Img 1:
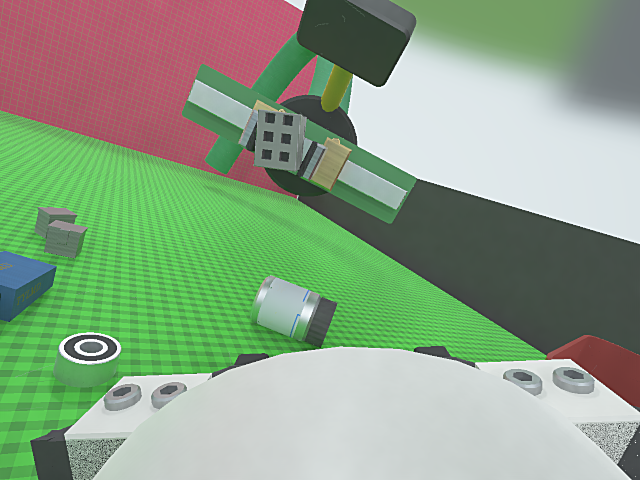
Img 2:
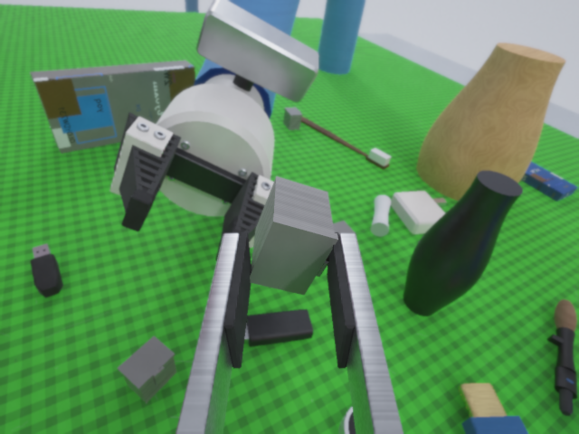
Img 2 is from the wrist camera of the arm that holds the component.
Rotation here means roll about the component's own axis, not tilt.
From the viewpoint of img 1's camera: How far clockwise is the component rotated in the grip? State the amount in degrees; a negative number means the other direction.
-20
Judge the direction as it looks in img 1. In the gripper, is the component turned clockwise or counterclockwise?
counterclockwise
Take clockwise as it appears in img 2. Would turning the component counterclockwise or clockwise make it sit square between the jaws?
counterclockwise
